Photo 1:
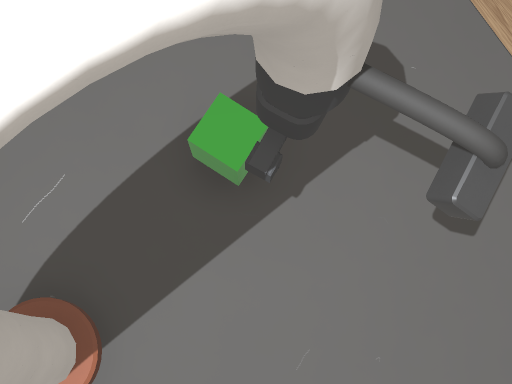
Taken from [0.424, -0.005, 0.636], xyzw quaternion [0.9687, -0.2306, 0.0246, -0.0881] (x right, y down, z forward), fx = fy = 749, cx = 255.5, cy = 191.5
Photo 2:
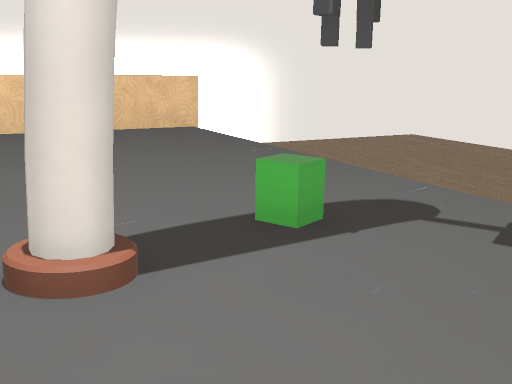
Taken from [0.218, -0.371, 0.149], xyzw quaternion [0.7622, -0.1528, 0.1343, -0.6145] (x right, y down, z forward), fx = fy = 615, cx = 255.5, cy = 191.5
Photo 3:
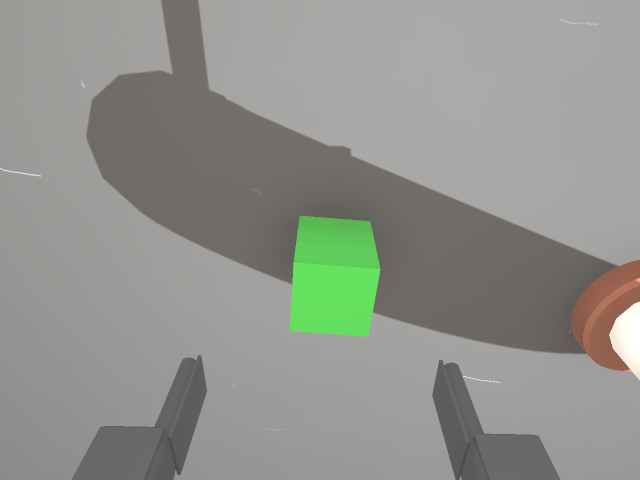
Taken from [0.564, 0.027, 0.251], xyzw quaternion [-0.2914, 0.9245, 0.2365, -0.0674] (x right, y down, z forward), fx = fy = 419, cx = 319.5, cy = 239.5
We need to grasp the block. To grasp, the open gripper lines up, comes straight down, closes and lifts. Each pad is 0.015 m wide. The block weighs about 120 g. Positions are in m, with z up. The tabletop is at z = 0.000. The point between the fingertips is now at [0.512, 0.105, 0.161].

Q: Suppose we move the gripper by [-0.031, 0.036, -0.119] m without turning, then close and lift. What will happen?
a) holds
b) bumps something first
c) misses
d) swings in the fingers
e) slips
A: a

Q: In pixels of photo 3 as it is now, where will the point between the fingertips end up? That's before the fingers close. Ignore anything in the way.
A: [330, 281]

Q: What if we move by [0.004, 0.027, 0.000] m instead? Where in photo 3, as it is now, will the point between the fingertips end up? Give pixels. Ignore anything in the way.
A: [261, 420]

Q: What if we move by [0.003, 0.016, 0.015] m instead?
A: [277, 445]
